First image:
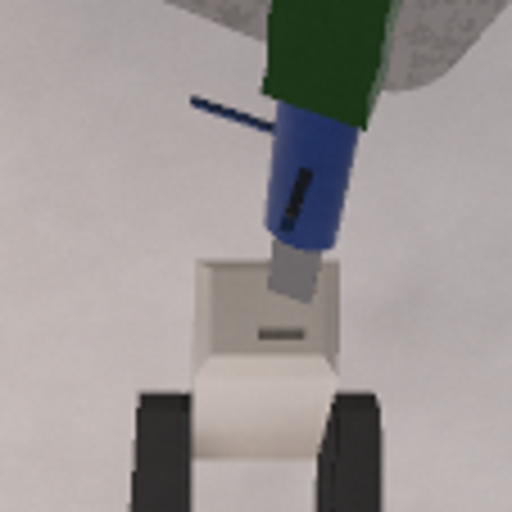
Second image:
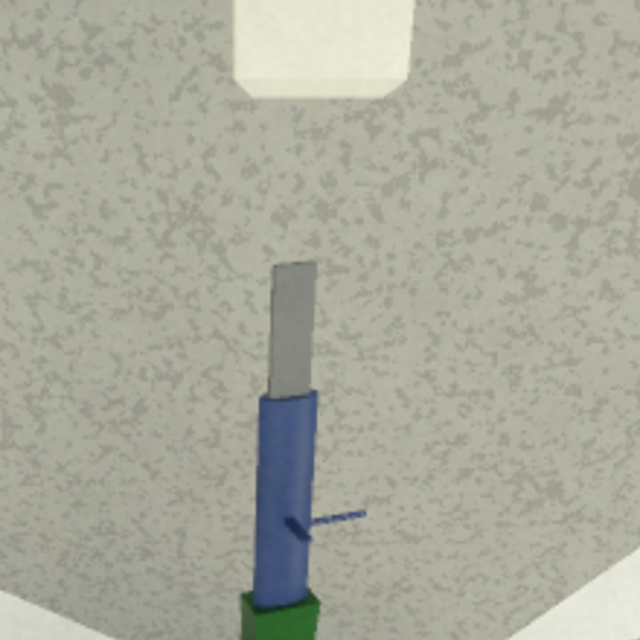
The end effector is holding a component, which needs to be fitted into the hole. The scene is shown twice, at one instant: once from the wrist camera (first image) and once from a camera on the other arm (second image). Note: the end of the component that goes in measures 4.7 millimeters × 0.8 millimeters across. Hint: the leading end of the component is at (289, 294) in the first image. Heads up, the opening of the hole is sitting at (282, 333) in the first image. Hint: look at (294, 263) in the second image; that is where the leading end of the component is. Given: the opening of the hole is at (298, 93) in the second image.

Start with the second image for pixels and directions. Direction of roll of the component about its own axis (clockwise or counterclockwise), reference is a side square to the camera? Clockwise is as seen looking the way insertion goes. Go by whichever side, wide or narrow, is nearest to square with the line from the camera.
Clockwise
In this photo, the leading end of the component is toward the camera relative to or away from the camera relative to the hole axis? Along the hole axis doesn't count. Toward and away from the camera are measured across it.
Toward
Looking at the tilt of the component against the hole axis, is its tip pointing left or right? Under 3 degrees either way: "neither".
neither
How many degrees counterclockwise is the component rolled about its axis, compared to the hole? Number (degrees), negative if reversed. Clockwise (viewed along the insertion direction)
-19
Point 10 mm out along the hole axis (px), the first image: (288, 297)
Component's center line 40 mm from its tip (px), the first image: (323, 87)
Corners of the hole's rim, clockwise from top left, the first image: (258, 327), (305, 327), (305, 339), (258, 339)
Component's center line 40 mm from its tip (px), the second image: (280, 591)
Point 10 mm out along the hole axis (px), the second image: (293, 200)
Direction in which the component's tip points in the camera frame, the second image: [0.00, -0.85, -0.53]
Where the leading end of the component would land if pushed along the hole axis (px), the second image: (302, 96)
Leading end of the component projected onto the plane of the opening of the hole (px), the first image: (280, 351)
